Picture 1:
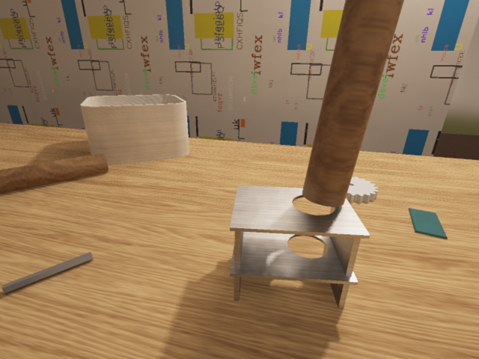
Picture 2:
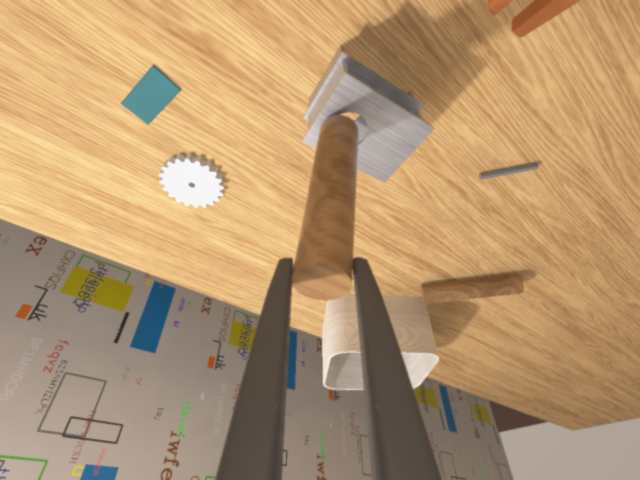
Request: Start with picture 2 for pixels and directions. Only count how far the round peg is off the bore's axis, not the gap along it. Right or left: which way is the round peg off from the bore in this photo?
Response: It's off to the left.
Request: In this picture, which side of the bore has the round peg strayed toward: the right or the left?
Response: It has strayed toward the left.
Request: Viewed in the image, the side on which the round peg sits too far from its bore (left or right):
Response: Left
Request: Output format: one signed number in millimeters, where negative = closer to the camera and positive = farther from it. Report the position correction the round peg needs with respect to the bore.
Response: 1
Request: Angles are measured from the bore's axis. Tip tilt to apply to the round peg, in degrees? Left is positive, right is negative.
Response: +6°
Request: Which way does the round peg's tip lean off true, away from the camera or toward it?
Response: Away
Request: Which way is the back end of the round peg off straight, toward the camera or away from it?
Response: Toward the camera, by 2°.
